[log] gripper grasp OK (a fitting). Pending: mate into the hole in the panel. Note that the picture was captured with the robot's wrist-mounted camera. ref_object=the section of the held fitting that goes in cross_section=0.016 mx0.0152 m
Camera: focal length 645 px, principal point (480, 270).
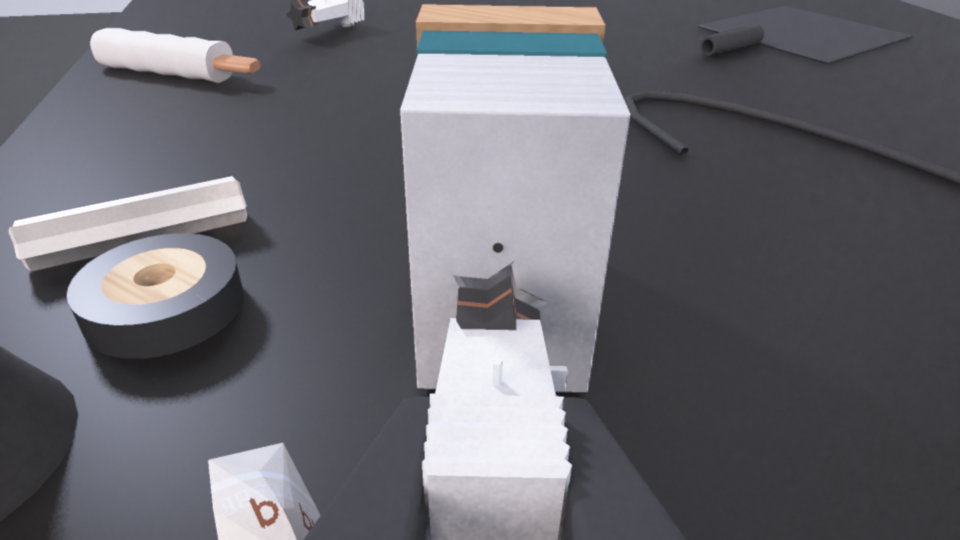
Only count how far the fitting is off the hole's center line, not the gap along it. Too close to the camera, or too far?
Too close.

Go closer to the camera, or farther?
Farther.
